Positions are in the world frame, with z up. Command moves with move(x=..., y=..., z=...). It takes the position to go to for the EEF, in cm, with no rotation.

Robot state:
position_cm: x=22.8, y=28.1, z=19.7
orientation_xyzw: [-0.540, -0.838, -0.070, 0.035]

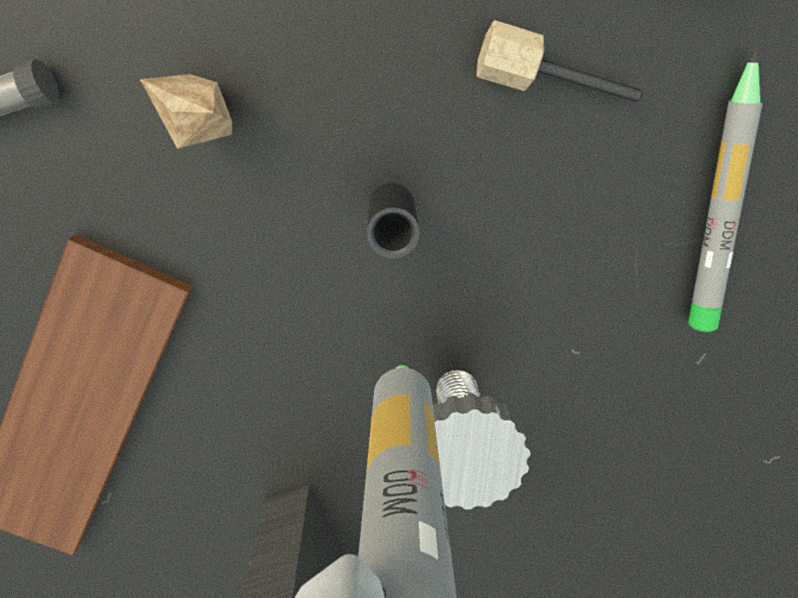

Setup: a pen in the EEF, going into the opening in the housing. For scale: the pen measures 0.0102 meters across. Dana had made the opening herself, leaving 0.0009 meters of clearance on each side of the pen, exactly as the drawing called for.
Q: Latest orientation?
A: [-0.540, -0.838, -0.070, 0.035]

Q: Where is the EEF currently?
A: x=22.8, y=28.1, z=19.7
